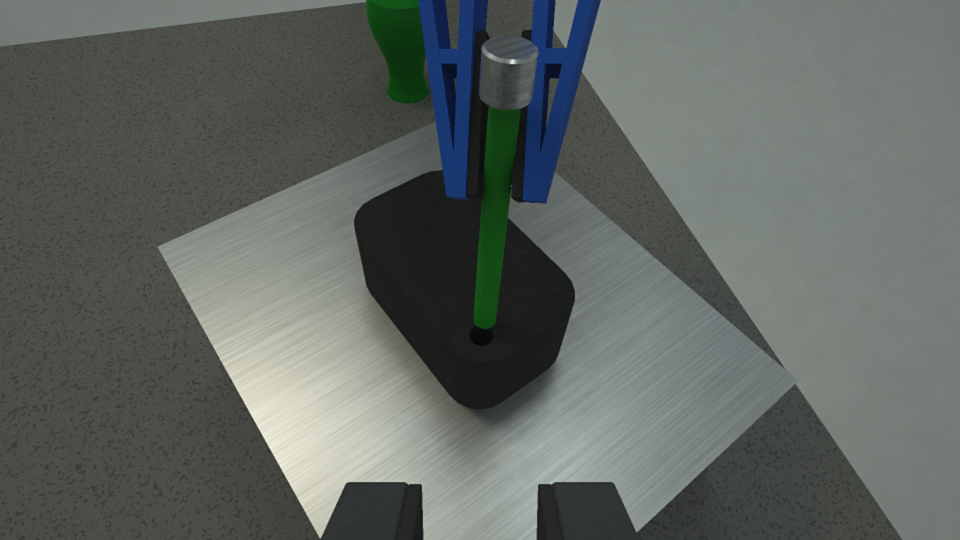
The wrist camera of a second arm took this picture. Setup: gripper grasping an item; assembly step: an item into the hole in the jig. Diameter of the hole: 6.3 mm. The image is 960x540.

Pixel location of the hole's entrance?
[481, 335]

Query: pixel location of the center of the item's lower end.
[484, 319]

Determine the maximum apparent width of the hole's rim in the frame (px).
24

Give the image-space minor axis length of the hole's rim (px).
21

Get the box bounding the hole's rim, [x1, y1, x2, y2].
[469, 324, 493, 345]

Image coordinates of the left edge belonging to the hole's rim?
[469, 334]

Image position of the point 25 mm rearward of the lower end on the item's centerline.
[491, 251]

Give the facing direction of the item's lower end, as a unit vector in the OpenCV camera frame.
[-0.05, 0.68, 0.73]

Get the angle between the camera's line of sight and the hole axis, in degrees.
30

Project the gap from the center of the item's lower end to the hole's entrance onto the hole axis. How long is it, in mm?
2 mm

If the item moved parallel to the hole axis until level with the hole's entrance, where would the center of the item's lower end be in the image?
[484, 324]

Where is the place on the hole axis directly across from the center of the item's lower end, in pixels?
[481, 330]

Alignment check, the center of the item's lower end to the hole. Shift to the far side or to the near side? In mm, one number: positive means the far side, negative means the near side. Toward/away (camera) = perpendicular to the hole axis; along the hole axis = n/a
-3

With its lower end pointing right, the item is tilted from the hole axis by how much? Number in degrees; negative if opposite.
0

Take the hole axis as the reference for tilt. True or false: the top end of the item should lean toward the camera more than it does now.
True

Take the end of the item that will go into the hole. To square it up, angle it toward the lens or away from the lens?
Away from the lens
